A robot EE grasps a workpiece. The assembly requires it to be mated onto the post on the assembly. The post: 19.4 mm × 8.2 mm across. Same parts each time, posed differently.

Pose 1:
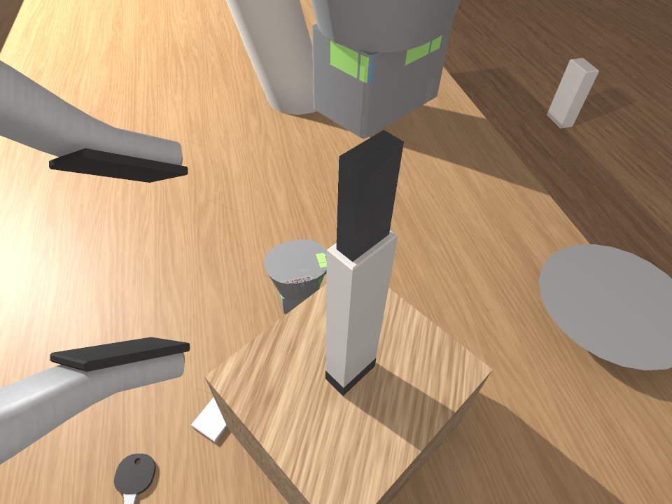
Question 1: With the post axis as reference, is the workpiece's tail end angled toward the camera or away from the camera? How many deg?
0°

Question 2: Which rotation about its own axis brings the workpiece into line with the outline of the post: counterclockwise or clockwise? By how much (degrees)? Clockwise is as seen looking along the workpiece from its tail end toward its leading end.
0°

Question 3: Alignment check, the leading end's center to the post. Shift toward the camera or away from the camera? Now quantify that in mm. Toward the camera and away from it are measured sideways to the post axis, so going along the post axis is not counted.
0.0 mm
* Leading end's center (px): (376, 102)

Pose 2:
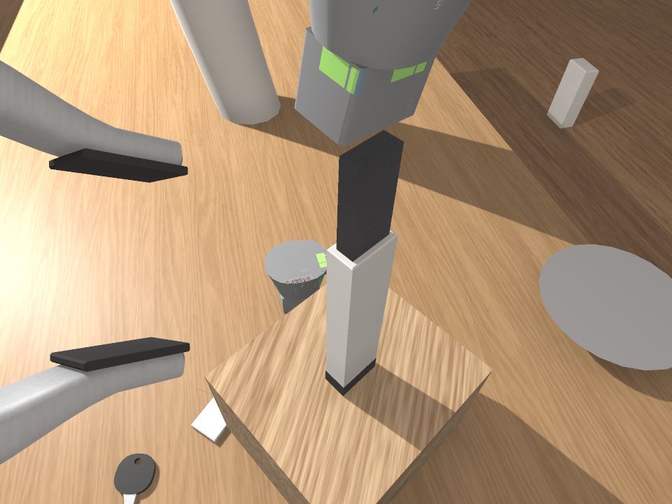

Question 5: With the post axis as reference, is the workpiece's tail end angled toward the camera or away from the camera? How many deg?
0°

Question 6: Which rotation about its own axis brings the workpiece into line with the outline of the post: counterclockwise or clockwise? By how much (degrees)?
0°
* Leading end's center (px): (356, 111)

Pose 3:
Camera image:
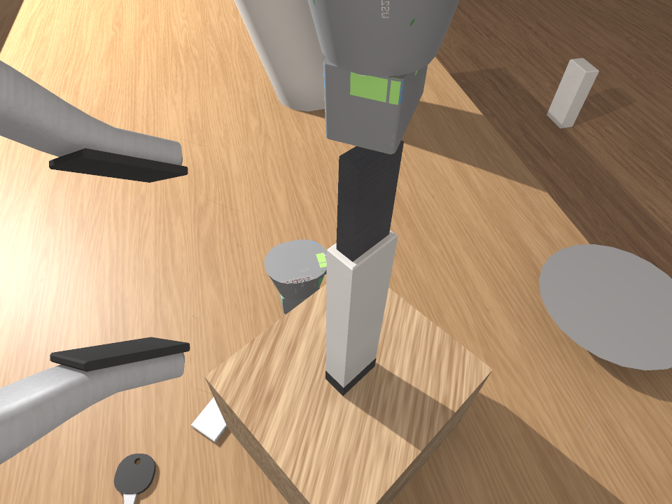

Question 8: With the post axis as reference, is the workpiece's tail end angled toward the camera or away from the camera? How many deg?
Toward, 4°

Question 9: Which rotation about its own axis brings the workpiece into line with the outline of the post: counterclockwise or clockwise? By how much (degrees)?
Clockwise, 25°

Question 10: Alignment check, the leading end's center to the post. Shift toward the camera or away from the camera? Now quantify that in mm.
0.0 mm
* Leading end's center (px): (376, 113)

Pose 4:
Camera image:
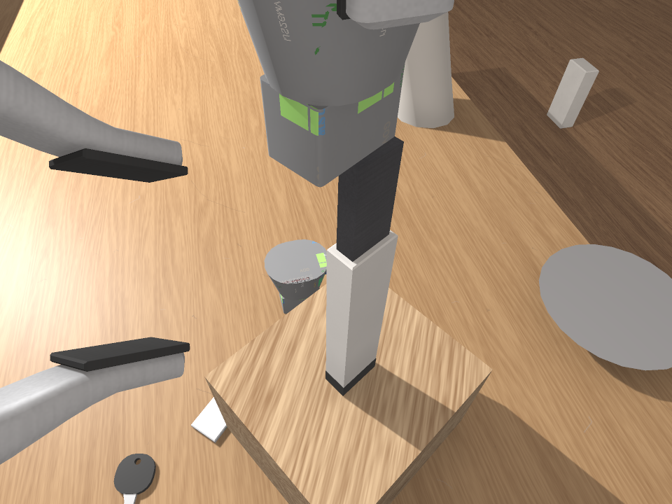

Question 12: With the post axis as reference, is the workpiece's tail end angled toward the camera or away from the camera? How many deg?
0°

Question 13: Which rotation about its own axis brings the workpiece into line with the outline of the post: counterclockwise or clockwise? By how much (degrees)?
Clockwise, 4°

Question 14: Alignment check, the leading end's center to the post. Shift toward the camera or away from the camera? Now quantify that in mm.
Away, 11.6 mm
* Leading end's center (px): (333, 145)

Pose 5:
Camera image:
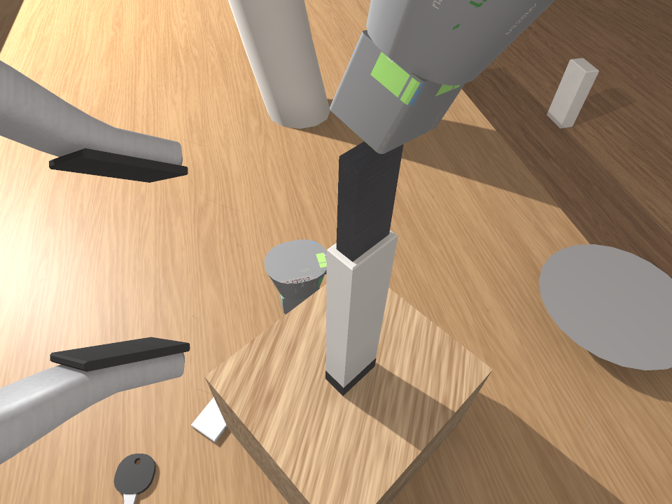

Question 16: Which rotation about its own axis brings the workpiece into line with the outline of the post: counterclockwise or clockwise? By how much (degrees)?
Clockwise, 4°

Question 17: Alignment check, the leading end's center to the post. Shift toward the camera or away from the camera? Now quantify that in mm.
Away, 1.2 mm
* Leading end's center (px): (385, 118)
